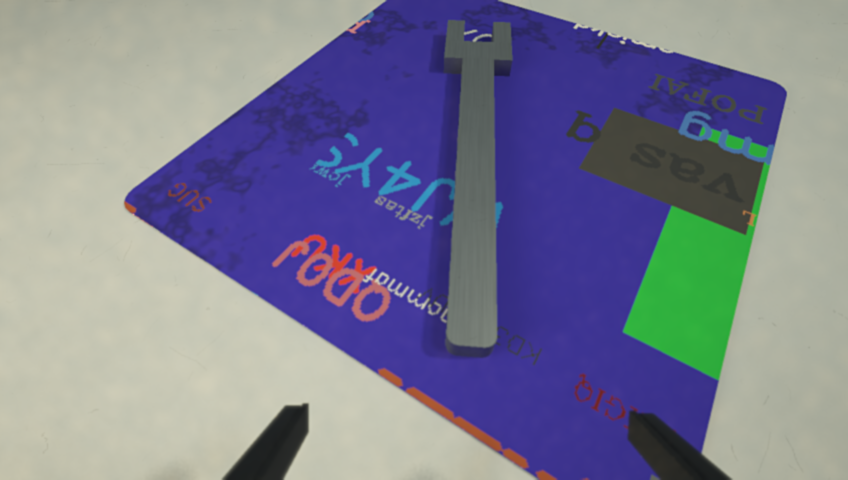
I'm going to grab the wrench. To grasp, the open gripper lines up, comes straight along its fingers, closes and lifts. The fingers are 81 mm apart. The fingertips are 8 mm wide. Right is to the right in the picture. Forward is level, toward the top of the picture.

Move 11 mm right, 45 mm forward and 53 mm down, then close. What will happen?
It swings in the fingers, since they grip too far from its center of mass.

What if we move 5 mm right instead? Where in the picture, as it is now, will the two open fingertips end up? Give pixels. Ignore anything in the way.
(330, 417) and (649, 424)

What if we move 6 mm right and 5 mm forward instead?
(335, 396) and (645, 403)

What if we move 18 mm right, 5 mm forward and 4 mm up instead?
(380, 393) and (700, 400)

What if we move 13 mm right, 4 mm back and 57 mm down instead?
(378, 467) and (605, 472)

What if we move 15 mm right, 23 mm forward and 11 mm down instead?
(378, 346) and (644, 352)

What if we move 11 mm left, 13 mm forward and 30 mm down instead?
(301, 397) and (548, 402)

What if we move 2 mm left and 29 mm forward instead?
(316, 314) and (593, 320)

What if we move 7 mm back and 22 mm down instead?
(322, 458) and (604, 465)
